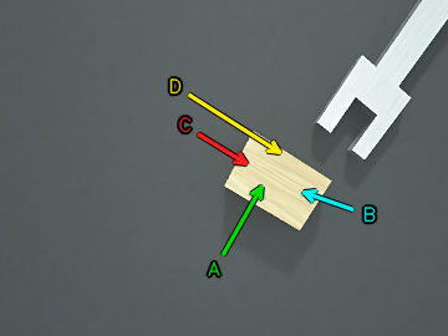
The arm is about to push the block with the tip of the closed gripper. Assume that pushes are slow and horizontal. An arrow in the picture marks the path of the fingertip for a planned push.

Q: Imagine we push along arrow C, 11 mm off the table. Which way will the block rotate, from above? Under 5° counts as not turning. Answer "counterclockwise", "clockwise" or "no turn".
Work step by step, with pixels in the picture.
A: The push goes from (199, 134) to (245, 163).
In the picture, it goes mostly right.
The center of mass is at (276, 182).
The push's line passes through the center of mass.
Pushing right, through the center of mass, slides it with almost no turn.
Answer: no turn
